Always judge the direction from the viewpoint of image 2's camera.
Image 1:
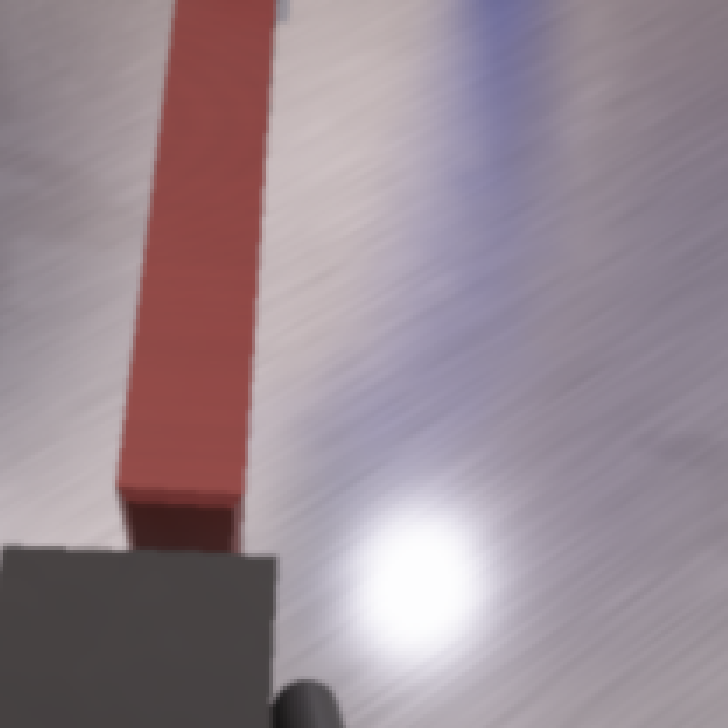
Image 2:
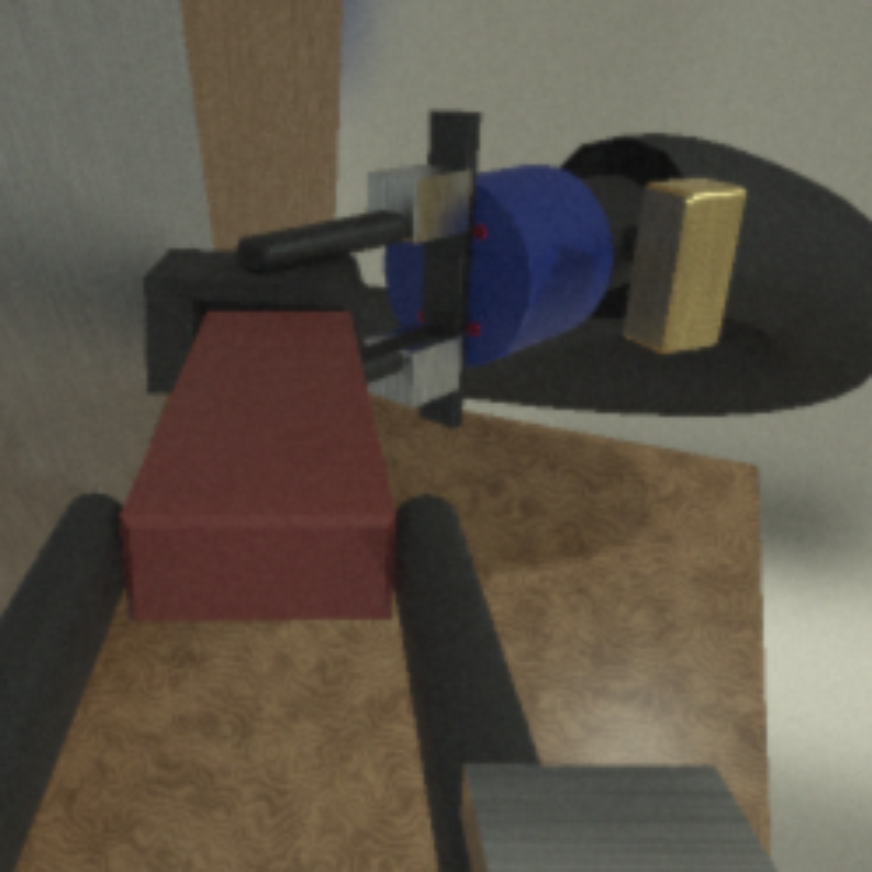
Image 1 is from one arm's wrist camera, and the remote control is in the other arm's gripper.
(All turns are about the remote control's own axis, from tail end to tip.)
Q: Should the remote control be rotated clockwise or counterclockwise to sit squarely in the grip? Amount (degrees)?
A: 0°

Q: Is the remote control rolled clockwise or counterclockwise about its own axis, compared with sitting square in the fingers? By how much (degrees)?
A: 0°

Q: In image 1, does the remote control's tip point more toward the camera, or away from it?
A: Toward

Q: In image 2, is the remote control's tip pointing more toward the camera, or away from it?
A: Away
